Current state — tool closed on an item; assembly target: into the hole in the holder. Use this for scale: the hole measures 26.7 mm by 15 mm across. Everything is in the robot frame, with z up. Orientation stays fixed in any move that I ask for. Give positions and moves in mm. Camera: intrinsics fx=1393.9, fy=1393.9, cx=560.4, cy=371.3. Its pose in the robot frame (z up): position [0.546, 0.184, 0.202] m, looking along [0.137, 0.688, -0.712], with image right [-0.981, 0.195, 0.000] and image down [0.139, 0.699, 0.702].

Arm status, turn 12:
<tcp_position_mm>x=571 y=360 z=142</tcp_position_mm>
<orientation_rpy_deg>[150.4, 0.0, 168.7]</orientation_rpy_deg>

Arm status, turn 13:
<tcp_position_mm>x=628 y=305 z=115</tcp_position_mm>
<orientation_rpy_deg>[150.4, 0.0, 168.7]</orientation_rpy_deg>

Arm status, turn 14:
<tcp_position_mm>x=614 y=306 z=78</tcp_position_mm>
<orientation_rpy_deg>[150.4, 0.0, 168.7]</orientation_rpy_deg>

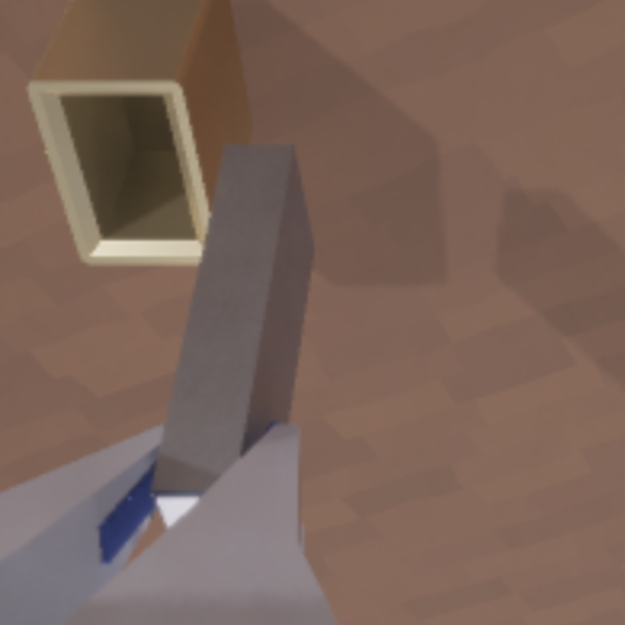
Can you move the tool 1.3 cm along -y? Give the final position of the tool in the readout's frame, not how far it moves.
x=614 y=293 z=78
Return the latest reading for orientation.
[150.4, 0.0, 168.7]
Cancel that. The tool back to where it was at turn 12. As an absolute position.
x=571 y=360 z=142
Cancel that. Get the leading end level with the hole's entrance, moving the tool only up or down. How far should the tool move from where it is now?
x=0 y=0 z=-3
